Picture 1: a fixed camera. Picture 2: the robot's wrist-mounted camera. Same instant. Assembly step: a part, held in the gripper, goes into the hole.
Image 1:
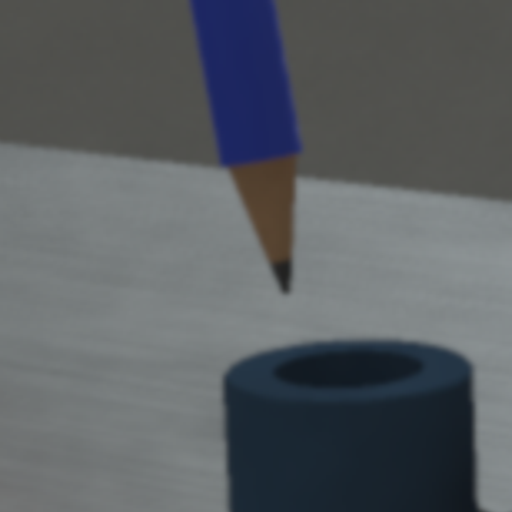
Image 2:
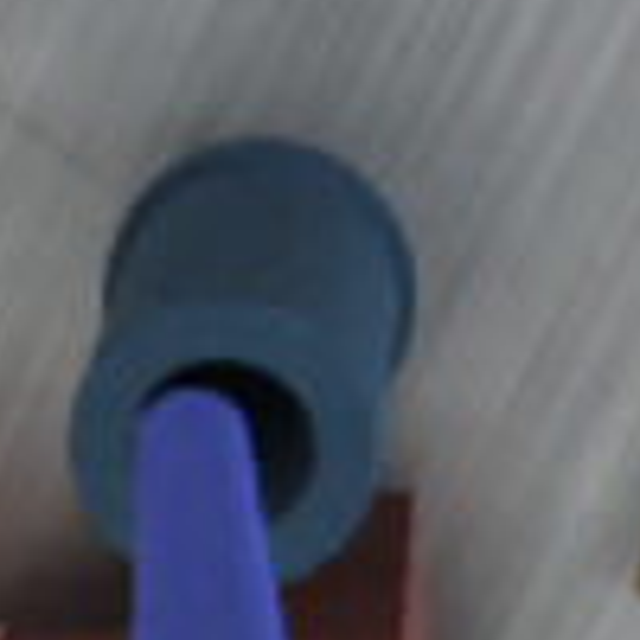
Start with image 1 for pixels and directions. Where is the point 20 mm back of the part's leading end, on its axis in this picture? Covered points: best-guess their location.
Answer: (253, 114)
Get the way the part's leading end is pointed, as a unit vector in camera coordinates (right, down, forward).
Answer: [0.18, 0.98, 0.05]
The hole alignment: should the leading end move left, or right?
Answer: Right
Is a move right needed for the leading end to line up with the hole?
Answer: Yes
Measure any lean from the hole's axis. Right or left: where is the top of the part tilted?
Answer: left
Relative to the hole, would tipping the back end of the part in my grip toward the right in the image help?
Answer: Yes
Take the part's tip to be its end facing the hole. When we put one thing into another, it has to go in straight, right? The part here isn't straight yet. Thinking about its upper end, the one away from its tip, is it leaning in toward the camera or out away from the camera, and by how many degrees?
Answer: Out away from the camera, 8.2 degrees.
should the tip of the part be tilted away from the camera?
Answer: yes
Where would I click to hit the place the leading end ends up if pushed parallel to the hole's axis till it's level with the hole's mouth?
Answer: (290, 373)
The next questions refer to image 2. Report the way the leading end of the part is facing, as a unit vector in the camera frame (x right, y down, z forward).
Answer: [-0.02, -0.04, 1.00]
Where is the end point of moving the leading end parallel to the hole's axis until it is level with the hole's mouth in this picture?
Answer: (198, 382)
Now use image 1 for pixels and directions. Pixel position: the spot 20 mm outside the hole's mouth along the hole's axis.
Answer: (340, 191)
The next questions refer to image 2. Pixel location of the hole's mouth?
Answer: (222, 448)
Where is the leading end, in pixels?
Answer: (189, 415)
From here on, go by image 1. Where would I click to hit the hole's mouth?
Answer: (348, 369)
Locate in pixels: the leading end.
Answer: (286, 294)
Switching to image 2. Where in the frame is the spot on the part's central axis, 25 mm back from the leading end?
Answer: (193, 466)
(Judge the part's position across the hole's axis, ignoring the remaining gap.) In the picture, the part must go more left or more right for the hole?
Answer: More right
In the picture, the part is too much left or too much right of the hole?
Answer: Too much left
